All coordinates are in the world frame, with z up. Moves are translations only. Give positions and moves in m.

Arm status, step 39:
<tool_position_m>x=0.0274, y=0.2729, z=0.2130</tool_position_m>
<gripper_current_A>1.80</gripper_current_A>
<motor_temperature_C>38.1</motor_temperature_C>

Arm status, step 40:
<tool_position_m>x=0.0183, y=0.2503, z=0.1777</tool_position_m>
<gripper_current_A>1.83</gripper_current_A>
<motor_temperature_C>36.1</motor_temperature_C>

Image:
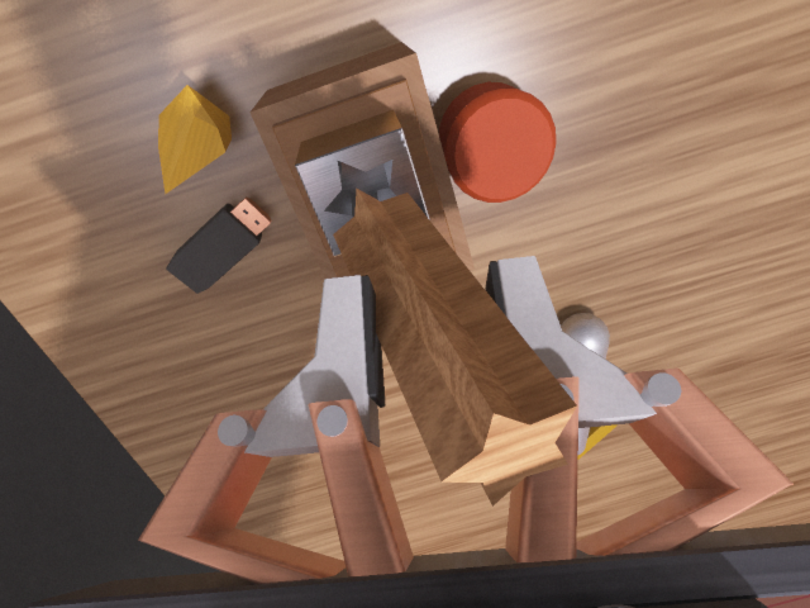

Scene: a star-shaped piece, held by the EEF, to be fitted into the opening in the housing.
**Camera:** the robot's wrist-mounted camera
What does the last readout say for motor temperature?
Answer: 36.1 C
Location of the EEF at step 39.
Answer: x=0.0274, y=0.2729, z=0.2130
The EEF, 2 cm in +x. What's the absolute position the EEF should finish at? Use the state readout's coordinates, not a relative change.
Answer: x=0.0383, y=0.2503, z=0.1777
